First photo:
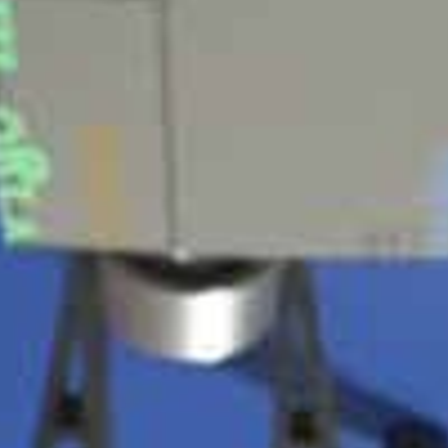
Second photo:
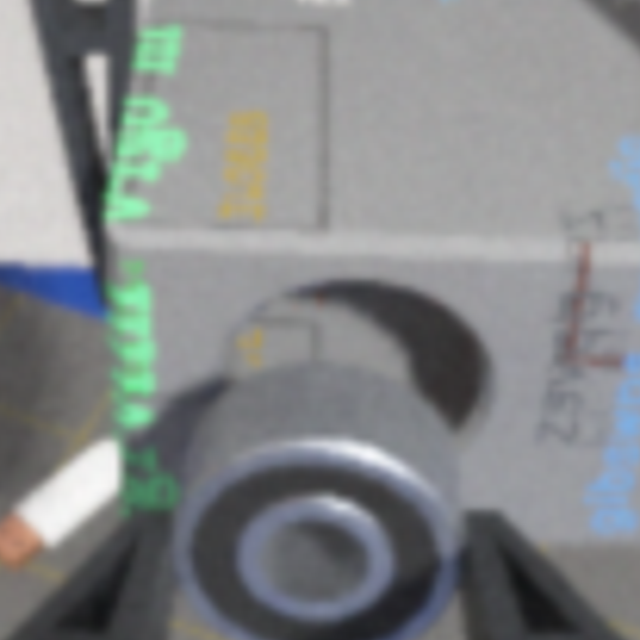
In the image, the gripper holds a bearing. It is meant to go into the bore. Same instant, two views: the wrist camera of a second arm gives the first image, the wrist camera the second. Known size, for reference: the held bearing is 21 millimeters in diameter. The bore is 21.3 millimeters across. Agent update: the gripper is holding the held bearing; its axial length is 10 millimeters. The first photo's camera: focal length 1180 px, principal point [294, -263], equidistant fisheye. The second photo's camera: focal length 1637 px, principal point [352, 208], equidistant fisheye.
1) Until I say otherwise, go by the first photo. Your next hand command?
Tilt the bearing's rear end 4.2° right and 7.6° to the far side, pivoting on its leading end. Shift the bearing 2.4 mm right and 1.0 mm to the far side. Then slide it straight in.
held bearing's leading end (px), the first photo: [190, 235]
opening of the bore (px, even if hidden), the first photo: [210, 161]
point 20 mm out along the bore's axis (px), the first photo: [212, 279]
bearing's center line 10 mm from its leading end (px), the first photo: [186, 298]
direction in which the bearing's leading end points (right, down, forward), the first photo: [0.09, -0.96, -0.25]
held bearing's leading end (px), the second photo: [323, 475]
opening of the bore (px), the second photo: [352, 391]
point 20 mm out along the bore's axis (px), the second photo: [355, 574]
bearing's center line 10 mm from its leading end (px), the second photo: [314, 559]
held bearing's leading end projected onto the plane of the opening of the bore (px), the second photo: [324, 380]
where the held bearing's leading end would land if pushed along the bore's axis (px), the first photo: [188, 167]
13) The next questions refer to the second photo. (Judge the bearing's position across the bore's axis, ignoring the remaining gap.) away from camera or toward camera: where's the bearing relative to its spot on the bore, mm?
toward camera, 1.3 mm
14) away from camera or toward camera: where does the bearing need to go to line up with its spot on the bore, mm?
away from camera, 1.3 mm
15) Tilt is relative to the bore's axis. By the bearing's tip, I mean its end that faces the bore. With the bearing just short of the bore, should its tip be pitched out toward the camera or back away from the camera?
Out toward the camera
